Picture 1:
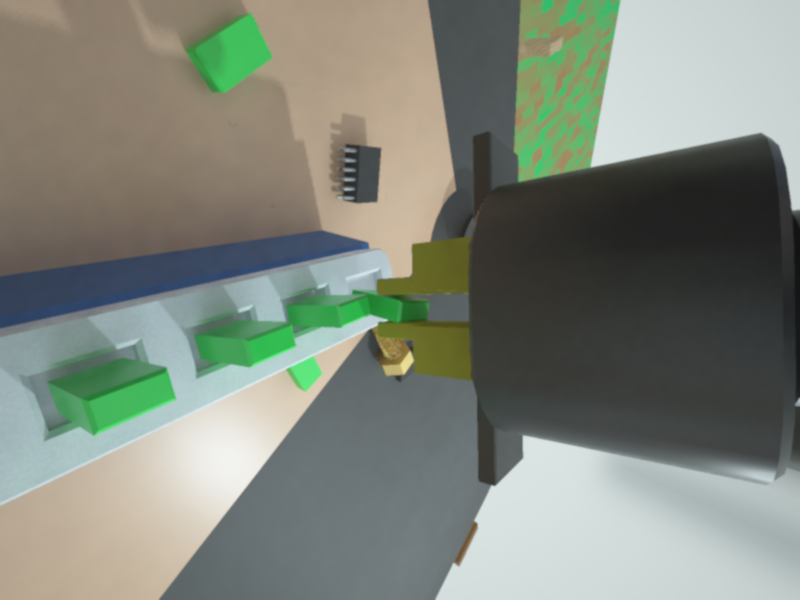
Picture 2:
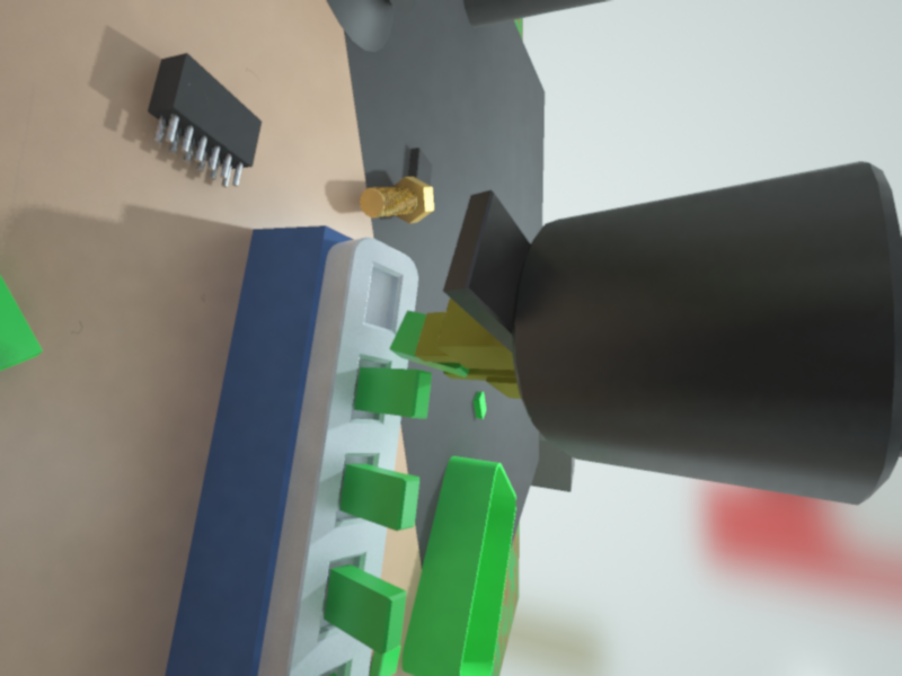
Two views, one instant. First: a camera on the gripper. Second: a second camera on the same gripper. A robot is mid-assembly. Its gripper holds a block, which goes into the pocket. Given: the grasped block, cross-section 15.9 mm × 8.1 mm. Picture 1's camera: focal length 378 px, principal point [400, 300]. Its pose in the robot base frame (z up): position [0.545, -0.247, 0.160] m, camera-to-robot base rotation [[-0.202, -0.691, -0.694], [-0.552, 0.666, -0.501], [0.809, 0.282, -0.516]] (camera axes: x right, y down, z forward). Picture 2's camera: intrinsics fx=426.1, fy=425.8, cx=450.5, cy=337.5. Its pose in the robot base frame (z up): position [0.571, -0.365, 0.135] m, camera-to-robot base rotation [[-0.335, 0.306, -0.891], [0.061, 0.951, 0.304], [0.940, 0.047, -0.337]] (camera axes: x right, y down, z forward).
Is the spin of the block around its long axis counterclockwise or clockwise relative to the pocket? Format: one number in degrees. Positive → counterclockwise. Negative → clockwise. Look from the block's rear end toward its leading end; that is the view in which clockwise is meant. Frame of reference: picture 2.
-13.8
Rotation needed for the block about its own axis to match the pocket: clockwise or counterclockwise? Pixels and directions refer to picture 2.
counterclockwise
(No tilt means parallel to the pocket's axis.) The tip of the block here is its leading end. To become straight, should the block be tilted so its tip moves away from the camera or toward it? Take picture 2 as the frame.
It should be tilted so its tip moves away from the camera.
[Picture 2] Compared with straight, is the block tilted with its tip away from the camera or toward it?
It's tilted with its tip toward the camera.
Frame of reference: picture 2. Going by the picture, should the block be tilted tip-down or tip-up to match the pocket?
tip-down
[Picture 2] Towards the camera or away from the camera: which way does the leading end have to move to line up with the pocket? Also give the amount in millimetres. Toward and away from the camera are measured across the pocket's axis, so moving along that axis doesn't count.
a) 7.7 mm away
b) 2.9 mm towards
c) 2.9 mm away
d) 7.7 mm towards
c
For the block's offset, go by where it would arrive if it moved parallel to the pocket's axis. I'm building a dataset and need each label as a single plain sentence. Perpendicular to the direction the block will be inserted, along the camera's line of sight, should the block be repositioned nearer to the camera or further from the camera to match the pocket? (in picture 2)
It should be repositioned further from the camera.
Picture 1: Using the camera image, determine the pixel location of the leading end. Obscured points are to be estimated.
[365, 299]
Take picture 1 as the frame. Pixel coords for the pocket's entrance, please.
[367, 289]
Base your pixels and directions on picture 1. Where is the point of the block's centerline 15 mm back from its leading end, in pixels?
[388, 304]
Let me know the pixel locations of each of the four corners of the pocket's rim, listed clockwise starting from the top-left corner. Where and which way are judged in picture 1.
[348, 280], [379, 270], [384, 298], [354, 310]
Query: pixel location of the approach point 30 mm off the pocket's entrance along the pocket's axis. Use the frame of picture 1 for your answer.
[420, 287]
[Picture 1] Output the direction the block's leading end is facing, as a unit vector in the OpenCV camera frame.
[-0.68, -0.16, 0.72]
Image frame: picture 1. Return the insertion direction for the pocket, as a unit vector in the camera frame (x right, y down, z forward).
[-0.80, 0.01, 0.60]
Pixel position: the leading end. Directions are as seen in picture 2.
[402, 333]
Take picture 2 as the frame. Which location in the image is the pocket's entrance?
[384, 298]
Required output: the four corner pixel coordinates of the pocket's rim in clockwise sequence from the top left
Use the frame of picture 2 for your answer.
[375, 265], [400, 277], [393, 330], [366, 322]
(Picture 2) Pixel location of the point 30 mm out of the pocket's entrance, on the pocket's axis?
[446, 292]
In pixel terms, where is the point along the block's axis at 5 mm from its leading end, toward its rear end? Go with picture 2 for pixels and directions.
[412, 336]
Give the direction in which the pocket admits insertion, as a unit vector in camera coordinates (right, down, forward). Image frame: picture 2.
[-0.80, 0.01, 0.60]
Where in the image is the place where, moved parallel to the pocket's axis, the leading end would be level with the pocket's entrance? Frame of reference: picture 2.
[381, 334]
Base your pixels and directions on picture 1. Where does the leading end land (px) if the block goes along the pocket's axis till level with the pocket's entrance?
[347, 299]
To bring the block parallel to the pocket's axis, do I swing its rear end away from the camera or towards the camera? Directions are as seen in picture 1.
away
